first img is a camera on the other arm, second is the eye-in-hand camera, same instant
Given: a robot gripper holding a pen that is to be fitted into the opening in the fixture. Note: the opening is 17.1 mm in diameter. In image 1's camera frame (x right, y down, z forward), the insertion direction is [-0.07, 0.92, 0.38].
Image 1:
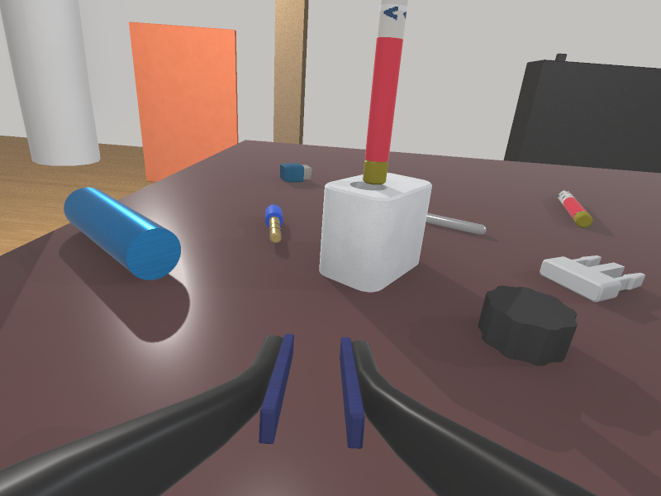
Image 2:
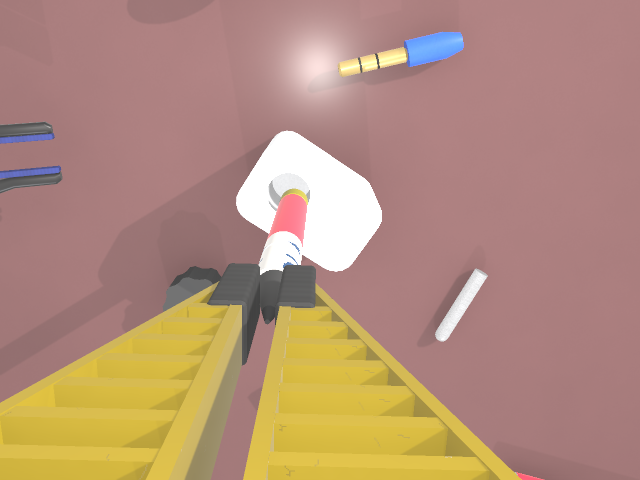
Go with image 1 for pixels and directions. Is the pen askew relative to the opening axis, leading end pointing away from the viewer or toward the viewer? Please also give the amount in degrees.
away, 0.3°
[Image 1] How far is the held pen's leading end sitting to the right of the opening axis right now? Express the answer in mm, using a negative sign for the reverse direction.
2.4
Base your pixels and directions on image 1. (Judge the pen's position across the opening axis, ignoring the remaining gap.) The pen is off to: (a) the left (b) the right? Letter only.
b
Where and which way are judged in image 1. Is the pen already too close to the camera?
No
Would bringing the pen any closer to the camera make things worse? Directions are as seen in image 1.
No
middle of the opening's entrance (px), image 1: (368, 185)
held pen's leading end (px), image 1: (374, 182)
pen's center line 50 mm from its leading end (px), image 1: (387, 63)
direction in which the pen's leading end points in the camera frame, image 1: [-0.07, 0.92, 0.39]
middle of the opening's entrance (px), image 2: (288, 194)
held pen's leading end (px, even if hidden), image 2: (294, 201)
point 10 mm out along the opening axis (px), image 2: (286, 200)
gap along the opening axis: 1.2 mm
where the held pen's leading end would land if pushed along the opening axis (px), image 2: (294, 200)
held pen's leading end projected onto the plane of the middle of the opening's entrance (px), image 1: (373, 185)
